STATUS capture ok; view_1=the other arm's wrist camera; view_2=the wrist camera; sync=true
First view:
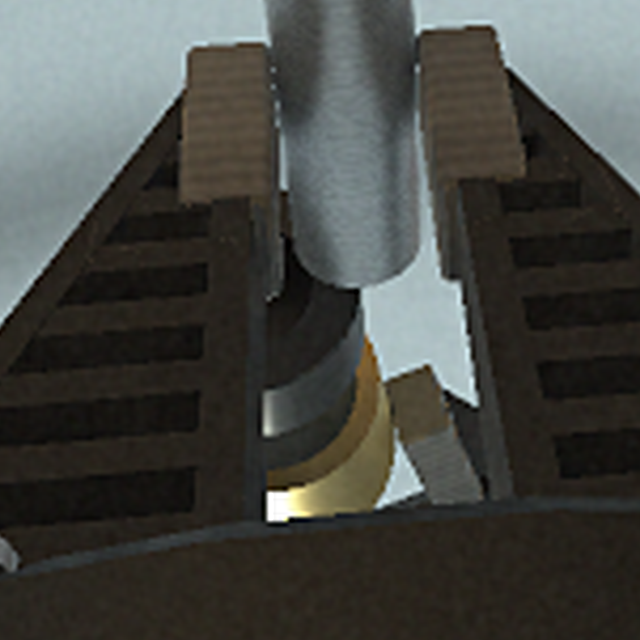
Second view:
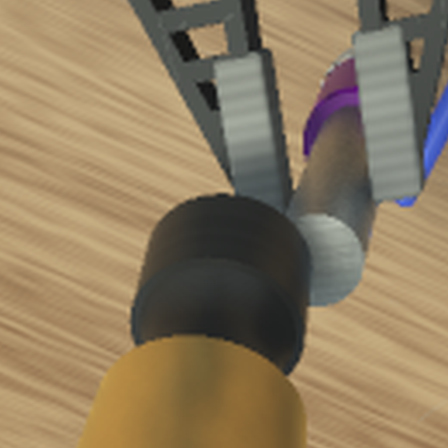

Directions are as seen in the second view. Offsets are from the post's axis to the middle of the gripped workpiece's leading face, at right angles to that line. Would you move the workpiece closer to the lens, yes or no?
Yes
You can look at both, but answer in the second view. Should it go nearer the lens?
Yes
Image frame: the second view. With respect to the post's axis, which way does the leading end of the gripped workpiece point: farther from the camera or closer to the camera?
closer
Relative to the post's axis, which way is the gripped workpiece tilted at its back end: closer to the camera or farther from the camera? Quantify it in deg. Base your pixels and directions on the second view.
farther, 14°
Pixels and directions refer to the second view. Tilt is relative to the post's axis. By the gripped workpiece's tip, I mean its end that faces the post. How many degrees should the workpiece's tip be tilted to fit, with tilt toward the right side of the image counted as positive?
8°
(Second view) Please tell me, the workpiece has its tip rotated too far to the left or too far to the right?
Too far to the left.
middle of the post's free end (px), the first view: (358, 238)
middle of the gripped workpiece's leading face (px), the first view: (248, 284)
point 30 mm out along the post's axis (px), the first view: (372, 423)
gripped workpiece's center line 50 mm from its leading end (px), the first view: (285, 449)
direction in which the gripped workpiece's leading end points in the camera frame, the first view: [0.01, -0.45, -0.89]
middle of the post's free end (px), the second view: (317, 261)
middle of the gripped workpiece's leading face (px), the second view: (229, 266)
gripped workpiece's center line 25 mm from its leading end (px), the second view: (203, 406)
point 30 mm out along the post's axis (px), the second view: (283, 367)
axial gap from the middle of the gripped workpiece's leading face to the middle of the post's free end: 0.0029 m
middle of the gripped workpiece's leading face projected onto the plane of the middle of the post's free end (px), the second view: (233, 258)
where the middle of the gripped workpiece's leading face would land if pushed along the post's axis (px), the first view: (244, 264)
